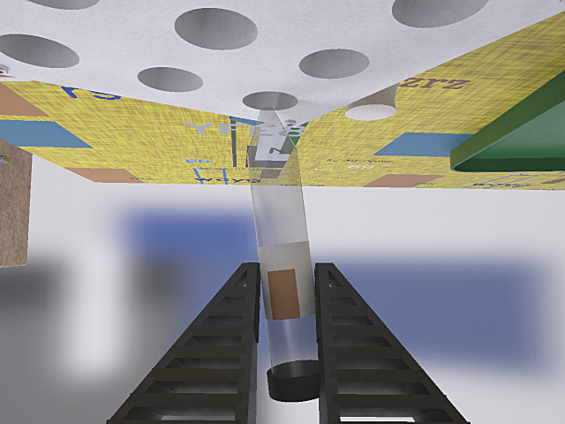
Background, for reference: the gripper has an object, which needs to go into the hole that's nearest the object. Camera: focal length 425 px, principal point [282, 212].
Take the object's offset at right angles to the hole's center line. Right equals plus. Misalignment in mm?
-1 mm

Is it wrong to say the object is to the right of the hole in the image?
Yes

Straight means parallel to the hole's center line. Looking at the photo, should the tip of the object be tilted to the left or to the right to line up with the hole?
To the right.

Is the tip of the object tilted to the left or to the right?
The tip is tilted to the left.
